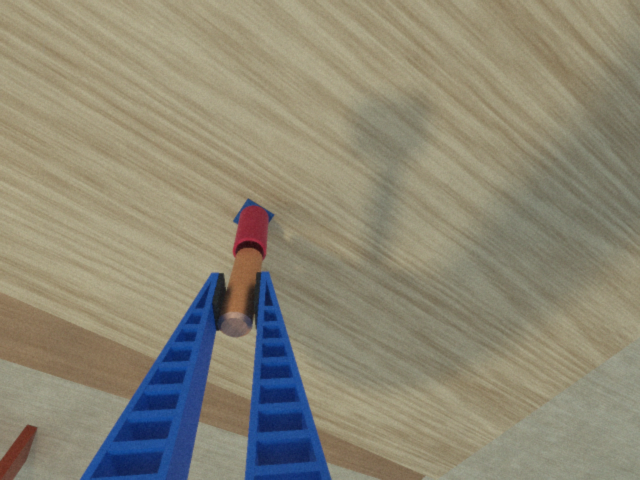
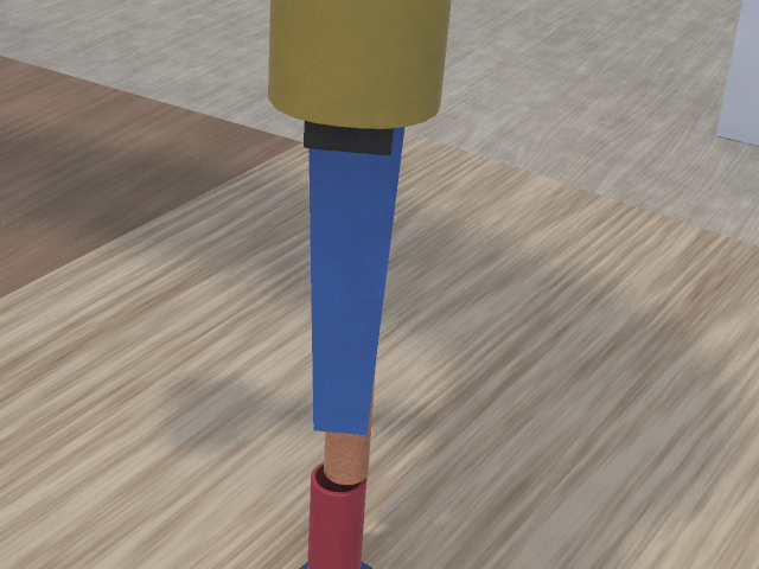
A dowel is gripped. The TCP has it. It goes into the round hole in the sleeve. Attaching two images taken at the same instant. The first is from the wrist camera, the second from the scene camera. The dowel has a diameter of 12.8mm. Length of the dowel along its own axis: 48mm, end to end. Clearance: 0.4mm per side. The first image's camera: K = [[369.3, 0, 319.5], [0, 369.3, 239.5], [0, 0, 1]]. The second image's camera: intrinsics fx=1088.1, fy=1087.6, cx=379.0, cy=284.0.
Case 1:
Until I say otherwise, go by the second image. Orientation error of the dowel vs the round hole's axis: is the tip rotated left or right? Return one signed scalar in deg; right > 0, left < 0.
0
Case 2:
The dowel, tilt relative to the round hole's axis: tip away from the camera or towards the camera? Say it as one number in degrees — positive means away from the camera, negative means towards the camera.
+2
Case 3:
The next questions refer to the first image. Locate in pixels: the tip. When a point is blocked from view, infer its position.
(249, 257)
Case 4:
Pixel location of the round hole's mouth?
(249, 252)
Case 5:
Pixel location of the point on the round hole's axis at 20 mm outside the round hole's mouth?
(246, 277)
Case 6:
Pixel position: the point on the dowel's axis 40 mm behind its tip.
(237, 313)
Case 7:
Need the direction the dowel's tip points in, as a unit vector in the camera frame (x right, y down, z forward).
[-0.05, -0.50, 0.86]
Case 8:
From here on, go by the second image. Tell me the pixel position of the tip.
(345, 473)
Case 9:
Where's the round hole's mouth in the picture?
(338, 476)
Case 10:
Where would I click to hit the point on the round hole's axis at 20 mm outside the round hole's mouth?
(341, 420)
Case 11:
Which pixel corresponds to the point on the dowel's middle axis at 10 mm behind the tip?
(347, 446)
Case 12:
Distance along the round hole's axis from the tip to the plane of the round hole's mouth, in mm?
1 mm
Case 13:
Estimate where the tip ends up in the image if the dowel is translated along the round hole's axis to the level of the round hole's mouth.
(345, 477)
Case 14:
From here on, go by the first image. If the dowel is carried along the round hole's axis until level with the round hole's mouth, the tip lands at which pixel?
(249, 255)
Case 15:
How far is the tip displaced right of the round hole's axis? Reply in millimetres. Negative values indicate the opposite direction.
0
